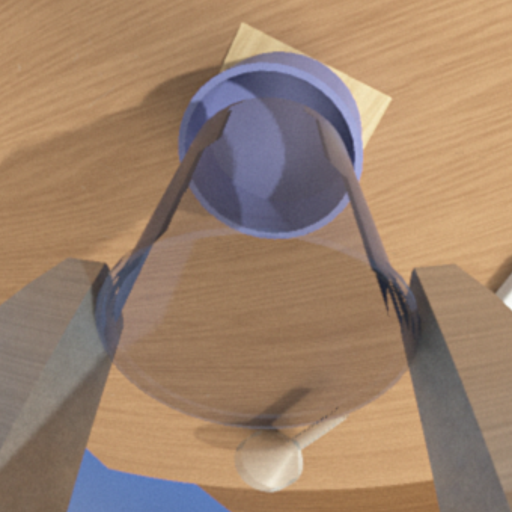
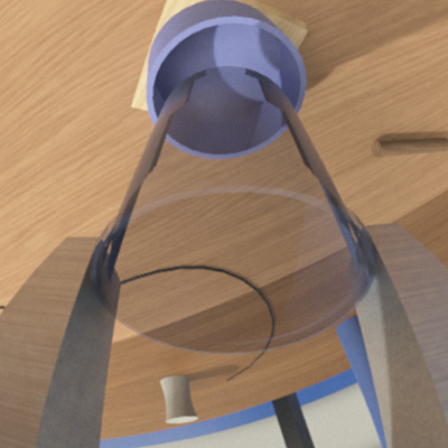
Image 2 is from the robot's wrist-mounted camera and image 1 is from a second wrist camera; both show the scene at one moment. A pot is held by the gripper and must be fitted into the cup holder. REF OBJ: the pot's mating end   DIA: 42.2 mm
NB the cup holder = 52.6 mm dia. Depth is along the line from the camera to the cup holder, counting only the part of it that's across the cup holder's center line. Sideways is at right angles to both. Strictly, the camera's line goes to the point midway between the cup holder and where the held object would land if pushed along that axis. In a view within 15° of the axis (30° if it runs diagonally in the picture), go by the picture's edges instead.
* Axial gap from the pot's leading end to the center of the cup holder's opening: 17.8 mm
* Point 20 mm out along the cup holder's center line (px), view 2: (240, 127)
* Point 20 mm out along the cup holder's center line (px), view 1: (252, 183)
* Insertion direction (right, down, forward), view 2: [-0.19, -0.68, 0.71]
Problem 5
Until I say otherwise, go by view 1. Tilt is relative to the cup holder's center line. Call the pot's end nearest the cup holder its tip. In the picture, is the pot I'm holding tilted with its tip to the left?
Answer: Yes
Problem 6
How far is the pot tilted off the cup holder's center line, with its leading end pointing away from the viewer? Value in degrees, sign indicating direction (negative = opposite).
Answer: -2
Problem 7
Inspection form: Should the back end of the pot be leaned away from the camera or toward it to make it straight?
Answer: The back end should be leaned 2° toward the camera.
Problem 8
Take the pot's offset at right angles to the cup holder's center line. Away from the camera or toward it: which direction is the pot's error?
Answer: Toward the camera.
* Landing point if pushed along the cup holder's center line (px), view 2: (218, 102)
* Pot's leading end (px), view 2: (227, 131)
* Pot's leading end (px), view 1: (268, 173)
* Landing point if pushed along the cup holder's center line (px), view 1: (279, 150)
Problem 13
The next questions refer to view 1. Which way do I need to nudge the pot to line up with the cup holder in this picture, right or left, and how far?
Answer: Left, 2.3 mm
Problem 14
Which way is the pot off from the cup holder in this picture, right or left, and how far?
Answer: Right, 2.3 mm
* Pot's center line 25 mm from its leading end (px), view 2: (229, 181)
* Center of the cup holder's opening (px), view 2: (228, 95)
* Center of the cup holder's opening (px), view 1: (267, 157)
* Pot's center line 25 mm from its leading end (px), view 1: (264, 230)
